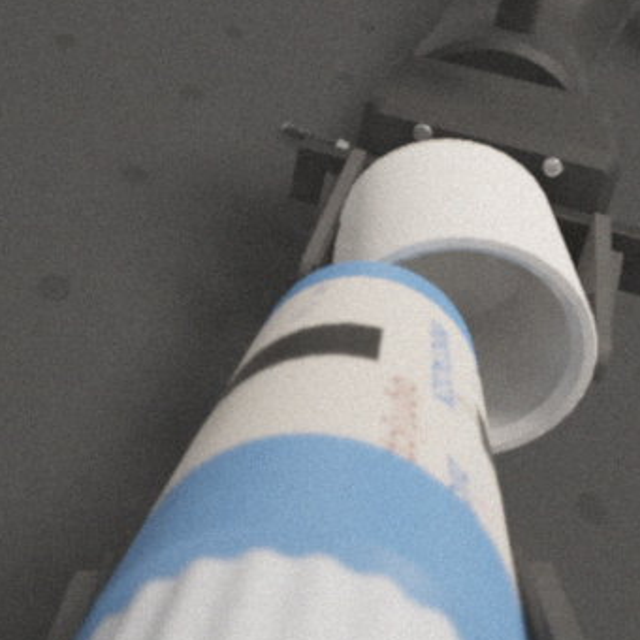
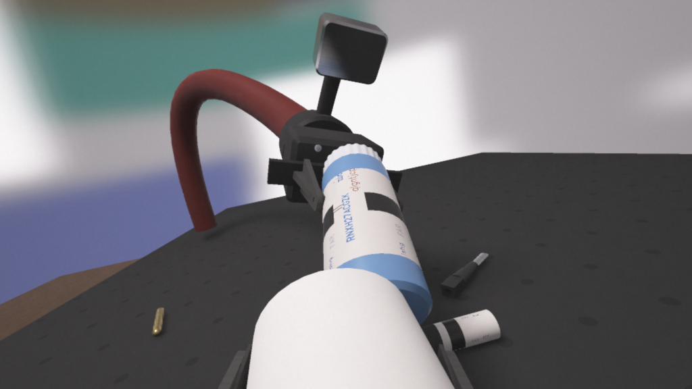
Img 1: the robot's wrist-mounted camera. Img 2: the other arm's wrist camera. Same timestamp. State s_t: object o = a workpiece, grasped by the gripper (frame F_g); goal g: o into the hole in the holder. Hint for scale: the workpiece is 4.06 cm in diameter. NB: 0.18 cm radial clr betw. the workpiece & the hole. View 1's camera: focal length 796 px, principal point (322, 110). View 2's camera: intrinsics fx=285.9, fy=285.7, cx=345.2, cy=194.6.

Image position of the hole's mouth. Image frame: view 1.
(458, 353)
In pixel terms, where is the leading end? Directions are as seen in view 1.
(366, 363)
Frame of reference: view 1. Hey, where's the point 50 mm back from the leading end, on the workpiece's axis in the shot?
(339, 509)
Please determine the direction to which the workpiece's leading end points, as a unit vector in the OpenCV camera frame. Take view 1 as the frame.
[0.13, -0.06, 0.99]
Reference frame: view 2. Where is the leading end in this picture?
(379, 317)
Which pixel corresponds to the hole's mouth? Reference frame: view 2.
(335, 333)
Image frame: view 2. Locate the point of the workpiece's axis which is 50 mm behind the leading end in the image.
(363, 224)
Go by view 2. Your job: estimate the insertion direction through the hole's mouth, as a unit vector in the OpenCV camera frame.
[0.19, 0.35, -0.92]
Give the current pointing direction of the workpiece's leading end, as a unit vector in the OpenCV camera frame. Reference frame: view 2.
[0.08, 0.61, -0.79]
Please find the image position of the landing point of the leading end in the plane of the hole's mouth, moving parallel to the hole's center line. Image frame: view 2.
(384, 329)
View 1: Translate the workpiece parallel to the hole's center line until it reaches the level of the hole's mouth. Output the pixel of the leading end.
(367, 344)
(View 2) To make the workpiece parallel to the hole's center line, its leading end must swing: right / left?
Right
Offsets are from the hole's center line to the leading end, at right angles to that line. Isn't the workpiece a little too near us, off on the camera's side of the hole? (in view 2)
No
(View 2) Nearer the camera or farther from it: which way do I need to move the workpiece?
Nearer the camera.
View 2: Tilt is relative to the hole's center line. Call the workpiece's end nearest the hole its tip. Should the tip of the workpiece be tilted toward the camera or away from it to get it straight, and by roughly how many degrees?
Toward the camera, 15°
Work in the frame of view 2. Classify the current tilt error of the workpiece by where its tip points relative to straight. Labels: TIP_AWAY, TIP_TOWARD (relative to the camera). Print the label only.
TIP_AWAY
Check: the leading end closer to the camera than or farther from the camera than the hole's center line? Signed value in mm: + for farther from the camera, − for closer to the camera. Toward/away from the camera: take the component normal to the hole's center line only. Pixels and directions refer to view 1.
-3
